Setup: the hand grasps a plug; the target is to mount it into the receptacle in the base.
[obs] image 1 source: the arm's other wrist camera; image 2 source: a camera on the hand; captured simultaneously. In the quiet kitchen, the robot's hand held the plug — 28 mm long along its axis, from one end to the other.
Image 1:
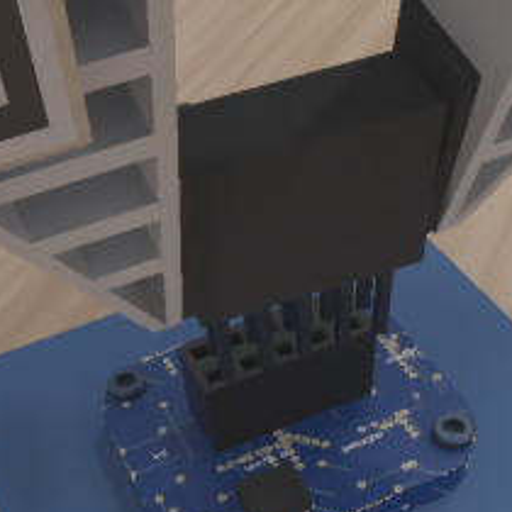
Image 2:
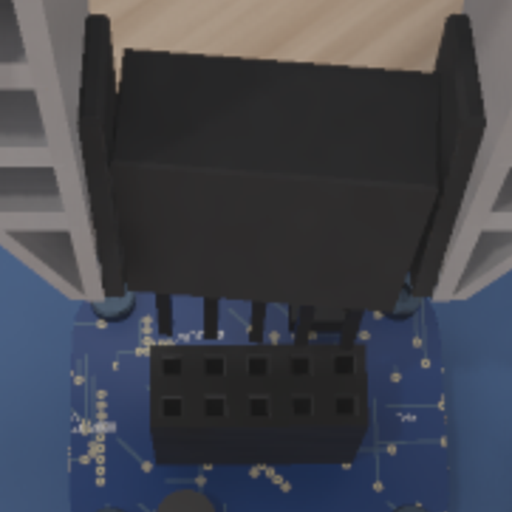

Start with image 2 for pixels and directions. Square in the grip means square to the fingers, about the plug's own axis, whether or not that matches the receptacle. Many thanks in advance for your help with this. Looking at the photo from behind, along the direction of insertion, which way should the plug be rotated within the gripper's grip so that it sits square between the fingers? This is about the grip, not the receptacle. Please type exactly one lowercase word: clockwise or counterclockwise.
counterclockwise
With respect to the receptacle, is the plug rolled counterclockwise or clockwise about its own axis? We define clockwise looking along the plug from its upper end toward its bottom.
clockwise
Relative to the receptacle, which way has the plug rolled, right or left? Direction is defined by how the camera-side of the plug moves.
left
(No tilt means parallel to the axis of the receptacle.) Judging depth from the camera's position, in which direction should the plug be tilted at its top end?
Toward the camera's position
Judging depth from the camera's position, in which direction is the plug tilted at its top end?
Away from the camera's position
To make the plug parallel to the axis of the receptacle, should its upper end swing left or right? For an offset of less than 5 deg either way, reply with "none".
none
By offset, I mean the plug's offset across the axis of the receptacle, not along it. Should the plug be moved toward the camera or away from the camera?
toward the camera
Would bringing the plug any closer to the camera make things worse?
No
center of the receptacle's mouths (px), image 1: [276, 337]
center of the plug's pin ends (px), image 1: [297, 340]
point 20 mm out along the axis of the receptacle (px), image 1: [267, 195]
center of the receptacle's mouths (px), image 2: [258, 385]
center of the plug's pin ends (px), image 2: [257, 316]
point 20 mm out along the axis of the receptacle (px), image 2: [270, 286]
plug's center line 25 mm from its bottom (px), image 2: [275, 146]
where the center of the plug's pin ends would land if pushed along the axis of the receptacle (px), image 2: [255, 334]
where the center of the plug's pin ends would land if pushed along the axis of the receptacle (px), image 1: [298, 364]
